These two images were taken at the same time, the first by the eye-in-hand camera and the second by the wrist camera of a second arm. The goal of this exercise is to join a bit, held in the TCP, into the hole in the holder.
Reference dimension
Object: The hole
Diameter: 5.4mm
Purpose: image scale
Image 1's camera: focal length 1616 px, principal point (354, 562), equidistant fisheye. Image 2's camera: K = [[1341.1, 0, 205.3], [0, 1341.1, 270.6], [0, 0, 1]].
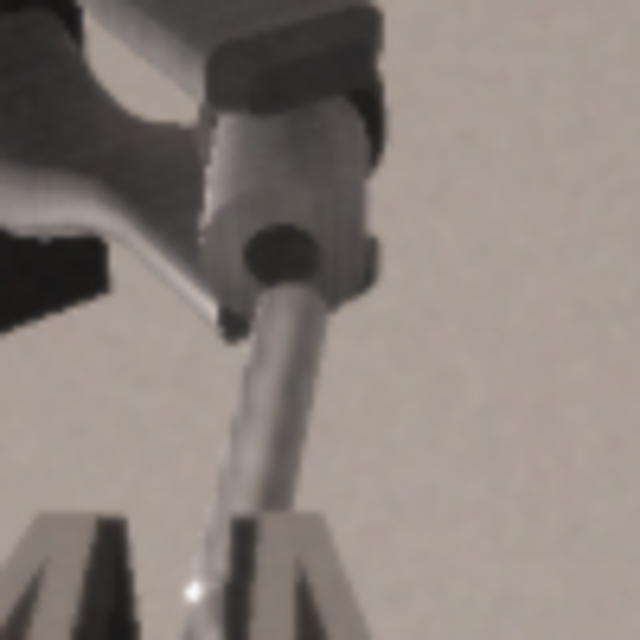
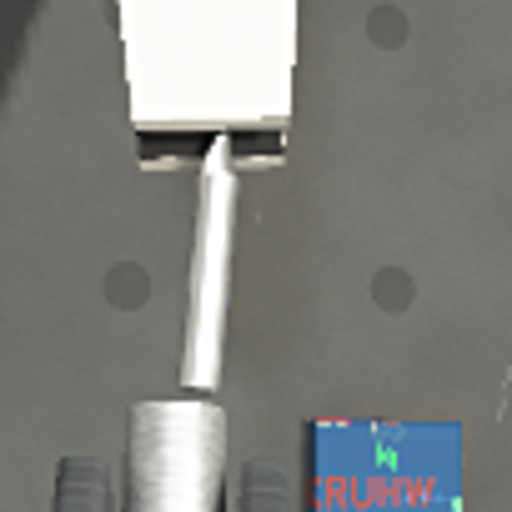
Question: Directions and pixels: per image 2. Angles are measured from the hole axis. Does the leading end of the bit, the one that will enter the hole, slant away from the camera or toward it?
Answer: away
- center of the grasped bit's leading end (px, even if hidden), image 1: (294, 308)
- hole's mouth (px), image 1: (283, 257)
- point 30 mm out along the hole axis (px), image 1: (264, 568)
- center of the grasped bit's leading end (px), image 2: (198, 393)
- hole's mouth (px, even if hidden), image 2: (176, 412)
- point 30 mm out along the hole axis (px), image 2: (184, 171)
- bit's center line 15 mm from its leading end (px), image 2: (210, 267)
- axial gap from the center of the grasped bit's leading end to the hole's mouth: 2.5 mm
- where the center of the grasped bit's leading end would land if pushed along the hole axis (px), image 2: (197, 414)
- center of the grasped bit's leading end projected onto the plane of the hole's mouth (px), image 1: (295, 286)
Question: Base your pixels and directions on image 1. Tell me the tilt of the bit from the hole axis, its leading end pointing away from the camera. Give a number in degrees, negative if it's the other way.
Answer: -4
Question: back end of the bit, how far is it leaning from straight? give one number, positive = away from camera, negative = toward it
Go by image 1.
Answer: +4°
